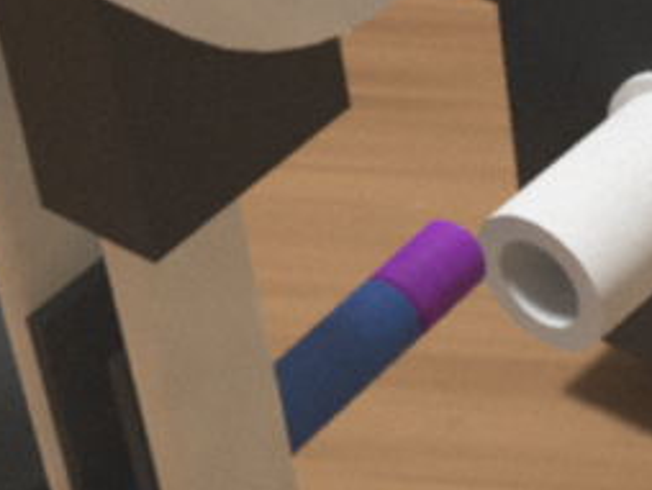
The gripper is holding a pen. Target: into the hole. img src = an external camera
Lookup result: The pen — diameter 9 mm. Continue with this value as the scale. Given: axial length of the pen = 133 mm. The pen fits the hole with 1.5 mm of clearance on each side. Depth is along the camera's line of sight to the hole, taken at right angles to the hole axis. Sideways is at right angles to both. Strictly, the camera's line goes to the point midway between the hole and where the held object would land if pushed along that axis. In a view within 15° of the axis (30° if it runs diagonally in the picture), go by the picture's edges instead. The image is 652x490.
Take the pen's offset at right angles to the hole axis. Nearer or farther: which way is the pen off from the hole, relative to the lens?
Nearer
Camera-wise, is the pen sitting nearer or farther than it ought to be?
nearer
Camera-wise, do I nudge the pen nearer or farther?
farther
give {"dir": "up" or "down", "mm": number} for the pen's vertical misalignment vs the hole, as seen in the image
{"dir": "up", "mm": 9.0}
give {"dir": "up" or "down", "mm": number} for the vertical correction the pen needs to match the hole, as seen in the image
{"dir": "down", "mm": 9.0}
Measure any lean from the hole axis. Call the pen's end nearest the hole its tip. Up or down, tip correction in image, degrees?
Down 2°
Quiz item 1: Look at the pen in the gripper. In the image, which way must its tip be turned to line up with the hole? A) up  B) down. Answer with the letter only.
B
